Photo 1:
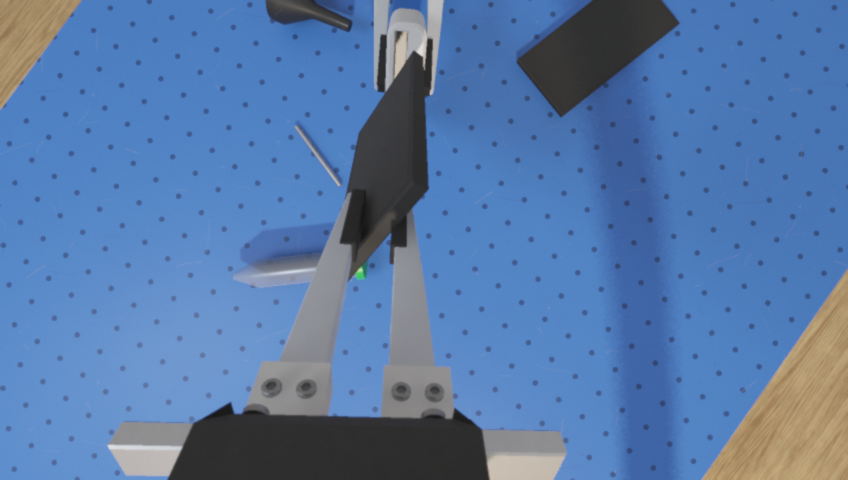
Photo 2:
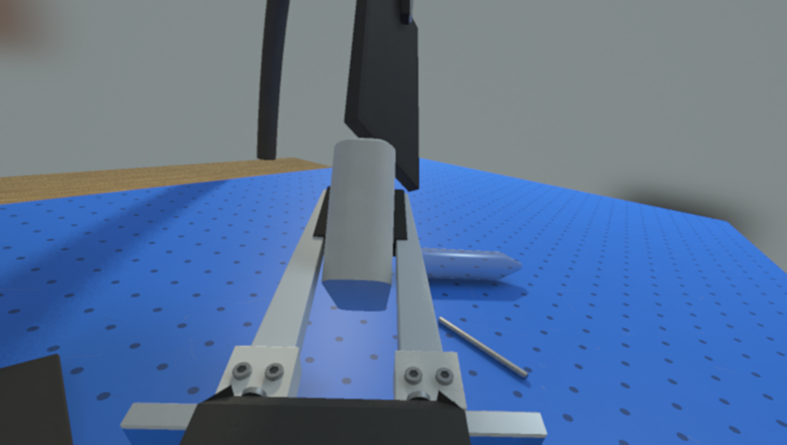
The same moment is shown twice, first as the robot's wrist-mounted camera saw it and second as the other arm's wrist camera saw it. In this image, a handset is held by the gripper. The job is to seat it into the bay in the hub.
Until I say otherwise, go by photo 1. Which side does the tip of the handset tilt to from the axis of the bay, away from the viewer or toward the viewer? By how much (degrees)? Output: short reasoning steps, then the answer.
Tip at (389, 96)
50 mm back along its center line: (384, 134)
If it were straight, that would be at (385, 125)
The difference has a component of 8.5 px away from the viewer
At about 1.71 px/mm, that's 8.5 / 1.71 = 5.0 mm
Its back end leans asin(5.0 / 50) = 6° that way, so its tip points toward the viewer
Answer: Toward, 6°
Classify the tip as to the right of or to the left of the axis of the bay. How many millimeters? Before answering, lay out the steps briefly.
Tip at (389, 96), bay at (398, 86)
Gap along the axis ≈ 12.4 mm
Pushed straight in, it lands at (389, 90)
Its miss has a component of 8.6 px to the left
Scale that way ≈ 1.5 px/mm
Offset = 8.6 / 1.5 = 5.7 mm
Answer: Left, 5.7 mm
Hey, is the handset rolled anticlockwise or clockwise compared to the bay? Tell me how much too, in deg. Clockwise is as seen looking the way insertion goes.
Clockwise, 30°
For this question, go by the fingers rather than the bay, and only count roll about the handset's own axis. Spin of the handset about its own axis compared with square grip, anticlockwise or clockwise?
Clockwise
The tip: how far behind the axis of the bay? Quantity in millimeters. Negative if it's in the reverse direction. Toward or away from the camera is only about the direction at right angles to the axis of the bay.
3.4
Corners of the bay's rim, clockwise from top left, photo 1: (395, 30), (408, 32), (402, 135), (390, 134)
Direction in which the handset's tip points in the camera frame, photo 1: [-0.02, -0.67, 0.74]
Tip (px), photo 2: (386, 161)
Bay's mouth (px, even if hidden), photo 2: (373, 180)
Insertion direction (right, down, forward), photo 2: [-0.03, 0.93, -0.35]
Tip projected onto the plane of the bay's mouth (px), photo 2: (385, 183)
